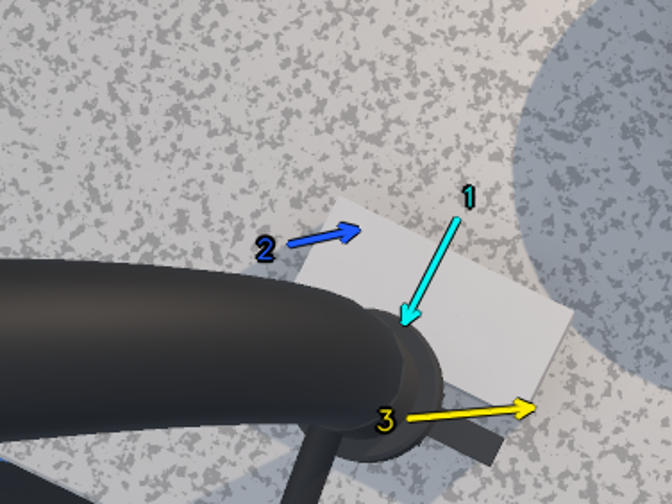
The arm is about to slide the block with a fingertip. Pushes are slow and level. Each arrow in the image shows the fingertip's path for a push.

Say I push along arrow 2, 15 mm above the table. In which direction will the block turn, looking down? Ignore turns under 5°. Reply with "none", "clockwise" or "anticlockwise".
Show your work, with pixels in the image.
The push goes from (290, 244) to (356, 229).
In the image, it goes mostly right.
The center of mass is at (431, 310).
The push's line passes above the center of mass.
Pushing right, above the center of mass, turns it clockwise.
Answer: clockwise
